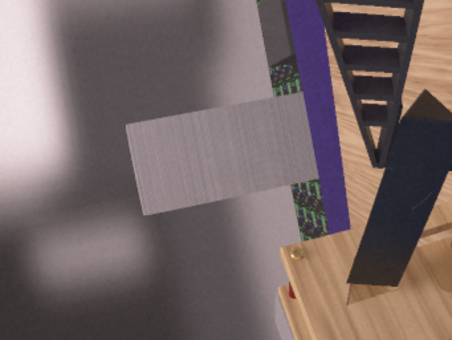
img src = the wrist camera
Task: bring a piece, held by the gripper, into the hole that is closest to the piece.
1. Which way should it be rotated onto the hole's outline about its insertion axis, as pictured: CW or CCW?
CCW

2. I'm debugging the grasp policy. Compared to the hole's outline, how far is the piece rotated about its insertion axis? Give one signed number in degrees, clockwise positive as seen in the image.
20°

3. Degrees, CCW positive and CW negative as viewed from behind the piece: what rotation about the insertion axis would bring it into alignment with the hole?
20°

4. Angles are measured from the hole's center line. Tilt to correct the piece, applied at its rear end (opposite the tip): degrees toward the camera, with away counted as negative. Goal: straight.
8°

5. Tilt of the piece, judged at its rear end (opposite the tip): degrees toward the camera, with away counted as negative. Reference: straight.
-8°

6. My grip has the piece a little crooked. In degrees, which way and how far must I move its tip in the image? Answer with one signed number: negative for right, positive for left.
-3°

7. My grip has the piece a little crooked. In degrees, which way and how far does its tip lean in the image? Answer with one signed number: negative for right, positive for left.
3°
